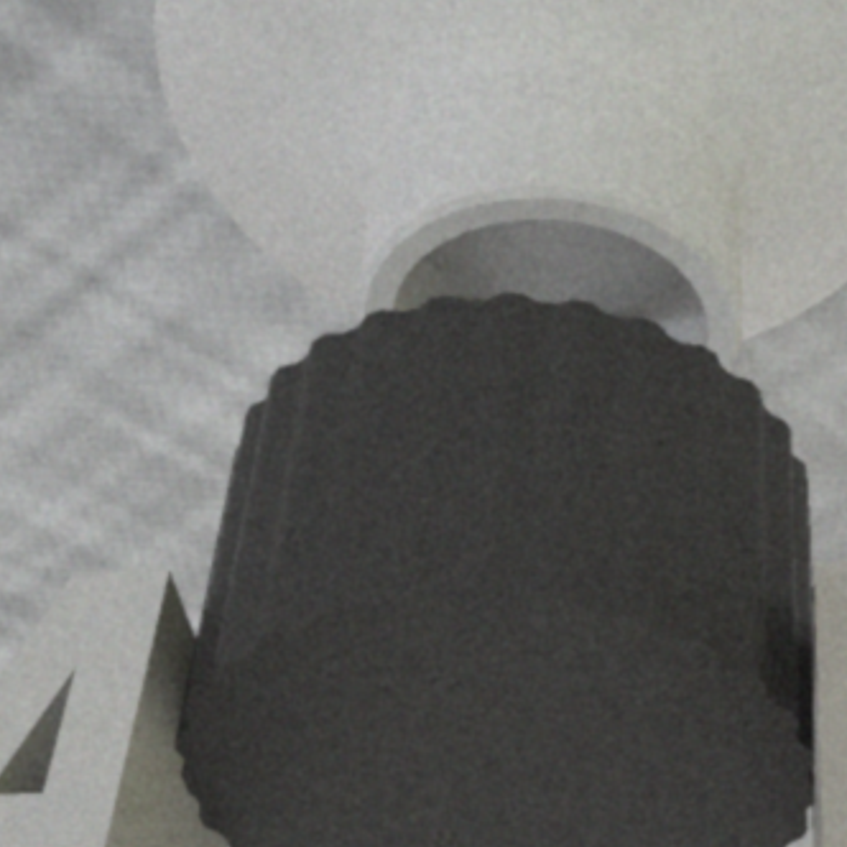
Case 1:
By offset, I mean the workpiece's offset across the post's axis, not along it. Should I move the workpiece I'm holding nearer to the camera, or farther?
I should move it farther.
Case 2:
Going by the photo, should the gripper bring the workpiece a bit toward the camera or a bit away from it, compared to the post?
A bit away from the camera, 4.2 mm.
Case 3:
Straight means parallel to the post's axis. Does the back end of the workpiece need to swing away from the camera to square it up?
Yes
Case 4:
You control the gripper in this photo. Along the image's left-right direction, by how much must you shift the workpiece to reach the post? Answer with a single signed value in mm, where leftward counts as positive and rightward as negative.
-0.9 mm
